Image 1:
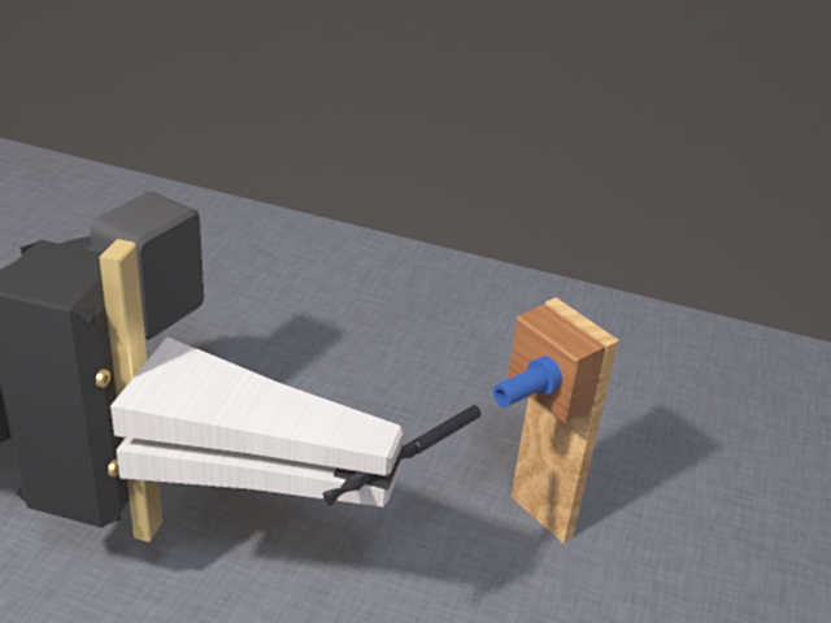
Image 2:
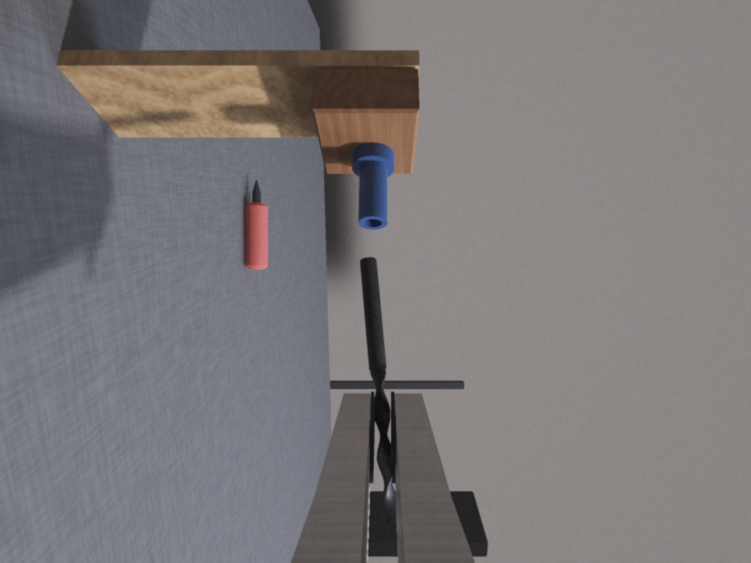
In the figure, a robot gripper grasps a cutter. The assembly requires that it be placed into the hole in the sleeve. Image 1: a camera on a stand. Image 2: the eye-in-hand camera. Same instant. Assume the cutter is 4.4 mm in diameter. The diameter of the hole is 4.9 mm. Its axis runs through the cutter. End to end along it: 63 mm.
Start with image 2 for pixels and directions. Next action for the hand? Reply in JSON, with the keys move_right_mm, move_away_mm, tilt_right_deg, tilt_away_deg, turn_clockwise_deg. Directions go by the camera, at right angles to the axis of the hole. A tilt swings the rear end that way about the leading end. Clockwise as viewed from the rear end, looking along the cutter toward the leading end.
{"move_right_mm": 1.2, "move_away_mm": -0.1, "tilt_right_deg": -6, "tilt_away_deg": -9, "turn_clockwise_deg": 0}
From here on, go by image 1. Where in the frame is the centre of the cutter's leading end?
[476, 411]
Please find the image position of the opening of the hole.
[501, 396]
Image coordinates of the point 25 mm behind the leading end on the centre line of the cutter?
[422, 443]
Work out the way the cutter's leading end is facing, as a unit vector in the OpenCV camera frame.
[0.67, -0.31, 0.68]
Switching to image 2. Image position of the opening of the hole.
[372, 223]
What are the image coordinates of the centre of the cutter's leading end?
[368, 258]
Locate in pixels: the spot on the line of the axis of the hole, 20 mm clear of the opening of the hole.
[372, 295]
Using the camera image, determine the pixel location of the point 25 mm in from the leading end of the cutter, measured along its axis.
[376, 356]
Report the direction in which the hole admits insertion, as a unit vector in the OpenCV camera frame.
[0.00, -0.95, 0.32]
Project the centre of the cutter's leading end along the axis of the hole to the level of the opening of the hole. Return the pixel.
[368, 223]
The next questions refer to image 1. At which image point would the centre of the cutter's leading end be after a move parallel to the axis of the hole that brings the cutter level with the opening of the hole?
[500, 399]
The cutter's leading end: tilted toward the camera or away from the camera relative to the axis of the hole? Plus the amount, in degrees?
10 degrees away
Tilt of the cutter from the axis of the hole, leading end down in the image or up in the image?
Up
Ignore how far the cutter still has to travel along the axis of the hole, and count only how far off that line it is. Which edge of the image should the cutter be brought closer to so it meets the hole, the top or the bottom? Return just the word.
top
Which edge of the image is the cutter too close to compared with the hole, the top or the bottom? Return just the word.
bottom
